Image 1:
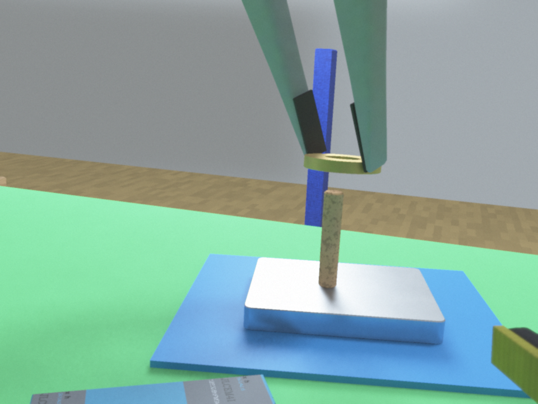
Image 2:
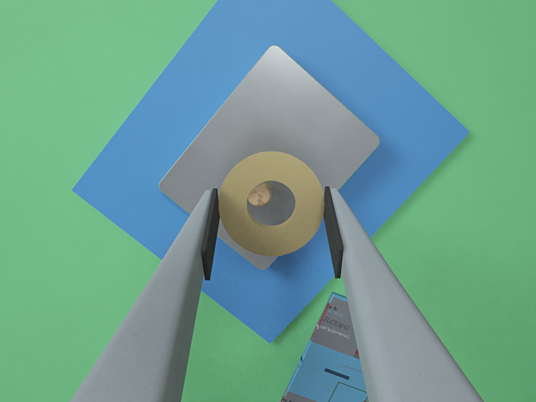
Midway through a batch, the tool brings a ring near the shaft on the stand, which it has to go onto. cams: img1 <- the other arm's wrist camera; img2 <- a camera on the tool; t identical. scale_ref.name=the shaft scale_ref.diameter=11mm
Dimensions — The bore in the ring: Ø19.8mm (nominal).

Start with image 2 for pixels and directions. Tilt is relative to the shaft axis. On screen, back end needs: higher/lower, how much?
Lower, 3°
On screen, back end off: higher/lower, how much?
Higher, 3°
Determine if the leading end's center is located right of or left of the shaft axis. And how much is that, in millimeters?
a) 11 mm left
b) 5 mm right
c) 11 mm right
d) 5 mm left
b
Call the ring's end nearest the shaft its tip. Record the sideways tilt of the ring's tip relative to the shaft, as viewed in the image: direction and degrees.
Right, 2°
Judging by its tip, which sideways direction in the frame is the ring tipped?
Right
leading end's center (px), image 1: (341, 169)
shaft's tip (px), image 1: (334, 191)
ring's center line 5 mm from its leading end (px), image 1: (342, 160)
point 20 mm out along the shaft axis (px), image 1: (336, 156)
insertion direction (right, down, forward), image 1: [-0.05, 0.97, 0.23]
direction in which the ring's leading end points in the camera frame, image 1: [-0.07, 0.98, 0.17]
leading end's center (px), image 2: (271, 202)
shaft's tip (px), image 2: (259, 195)
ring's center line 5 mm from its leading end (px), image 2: (271, 204)
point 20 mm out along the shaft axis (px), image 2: (258, 204)
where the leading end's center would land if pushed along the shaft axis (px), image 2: (271, 195)
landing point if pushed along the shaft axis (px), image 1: (340, 193)
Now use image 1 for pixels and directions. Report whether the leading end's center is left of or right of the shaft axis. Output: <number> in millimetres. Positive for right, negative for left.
+3
